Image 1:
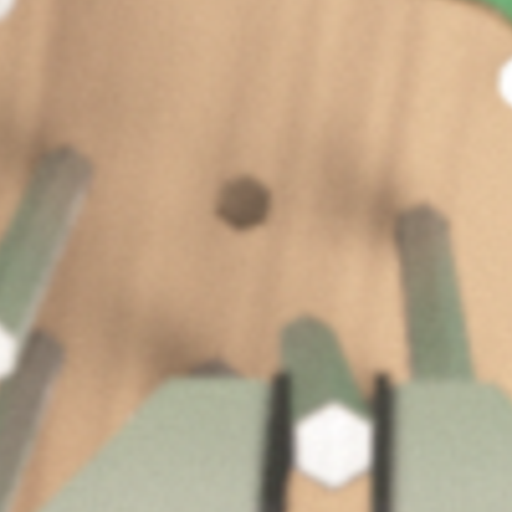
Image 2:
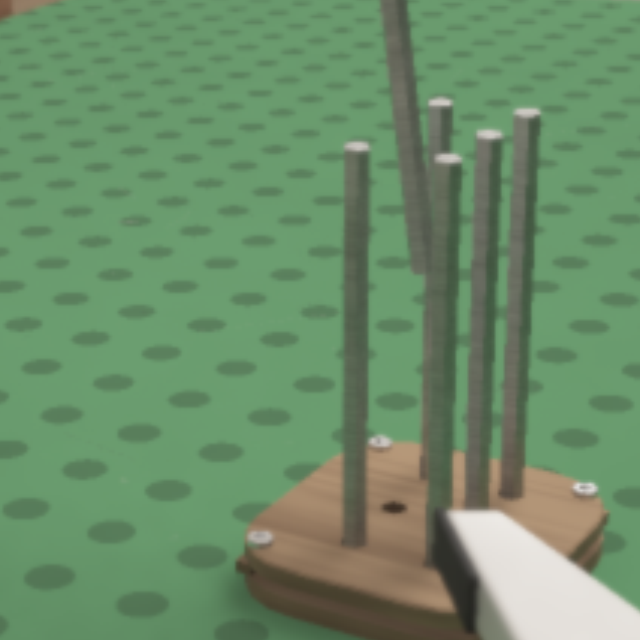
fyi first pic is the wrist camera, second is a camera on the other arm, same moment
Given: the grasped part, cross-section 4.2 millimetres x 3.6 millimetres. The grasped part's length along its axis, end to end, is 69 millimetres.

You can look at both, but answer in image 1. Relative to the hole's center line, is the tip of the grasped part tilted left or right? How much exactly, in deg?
Left, 2°
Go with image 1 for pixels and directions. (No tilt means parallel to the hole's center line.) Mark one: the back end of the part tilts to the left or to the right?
right
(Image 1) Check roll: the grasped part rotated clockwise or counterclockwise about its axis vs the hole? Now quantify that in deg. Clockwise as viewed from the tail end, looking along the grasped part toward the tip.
Counterclockwise, 9°
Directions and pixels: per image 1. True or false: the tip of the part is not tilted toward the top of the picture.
True
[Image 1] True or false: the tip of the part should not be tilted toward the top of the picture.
False
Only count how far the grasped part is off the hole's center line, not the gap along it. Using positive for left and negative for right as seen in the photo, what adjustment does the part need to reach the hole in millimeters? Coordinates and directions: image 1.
+5.0 mm
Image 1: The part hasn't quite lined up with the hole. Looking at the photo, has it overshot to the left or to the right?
It has overshot to the right.
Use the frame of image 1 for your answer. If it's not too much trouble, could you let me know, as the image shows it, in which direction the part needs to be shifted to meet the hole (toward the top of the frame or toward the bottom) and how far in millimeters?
Toward the top of the frame, 2.6 mm
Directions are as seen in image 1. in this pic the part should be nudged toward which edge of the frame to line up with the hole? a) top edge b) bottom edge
a
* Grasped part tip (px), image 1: [306, 344]
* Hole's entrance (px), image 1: [243, 203]
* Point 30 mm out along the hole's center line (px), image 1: [232, 278]
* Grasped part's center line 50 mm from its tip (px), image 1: [324, 410]
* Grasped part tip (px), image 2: [423, 272]
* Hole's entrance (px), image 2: [394, 507]
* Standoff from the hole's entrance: 38.9 mm
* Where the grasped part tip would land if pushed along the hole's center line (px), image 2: [419, 497]
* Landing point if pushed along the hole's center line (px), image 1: [310, 237]
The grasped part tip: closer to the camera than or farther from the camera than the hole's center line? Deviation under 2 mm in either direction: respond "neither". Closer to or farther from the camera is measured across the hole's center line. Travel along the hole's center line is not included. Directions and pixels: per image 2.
Farther
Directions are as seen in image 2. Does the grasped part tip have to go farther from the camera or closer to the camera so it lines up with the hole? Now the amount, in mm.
Closer, 4.0 mm
